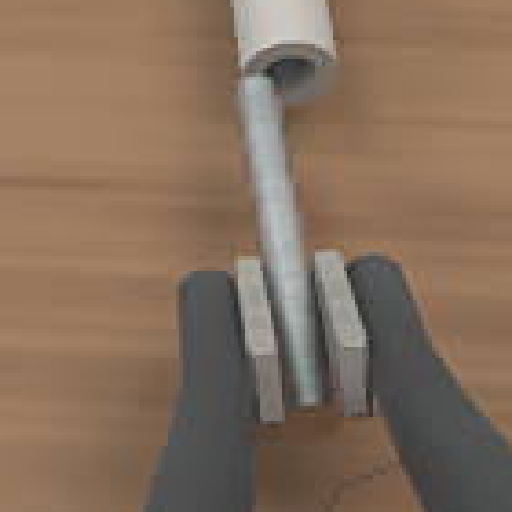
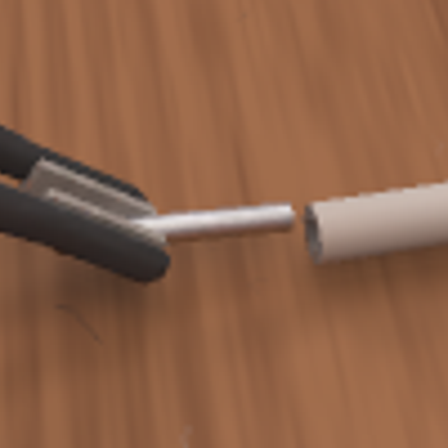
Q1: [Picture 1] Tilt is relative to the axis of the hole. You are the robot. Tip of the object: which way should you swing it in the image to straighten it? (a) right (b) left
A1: a

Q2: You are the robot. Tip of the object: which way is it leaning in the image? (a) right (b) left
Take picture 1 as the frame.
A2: b

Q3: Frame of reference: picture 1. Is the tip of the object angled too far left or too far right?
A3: Too far left

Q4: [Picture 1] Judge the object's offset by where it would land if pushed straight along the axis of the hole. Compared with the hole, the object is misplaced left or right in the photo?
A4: Left

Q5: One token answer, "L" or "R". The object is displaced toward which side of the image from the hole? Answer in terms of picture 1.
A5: L

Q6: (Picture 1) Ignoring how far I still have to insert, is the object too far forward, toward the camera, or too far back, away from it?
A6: It's too far forward.

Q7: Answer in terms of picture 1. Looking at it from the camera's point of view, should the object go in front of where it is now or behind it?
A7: behind

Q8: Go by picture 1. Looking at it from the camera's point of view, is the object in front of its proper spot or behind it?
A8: front

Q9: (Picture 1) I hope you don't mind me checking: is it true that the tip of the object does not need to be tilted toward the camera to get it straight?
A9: No

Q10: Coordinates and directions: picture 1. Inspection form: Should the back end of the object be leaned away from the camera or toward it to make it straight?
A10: The back end should be leaned 5.4° away from the camera.

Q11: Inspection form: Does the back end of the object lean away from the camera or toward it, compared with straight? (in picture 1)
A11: The back end leans 5.4° toward the camera.
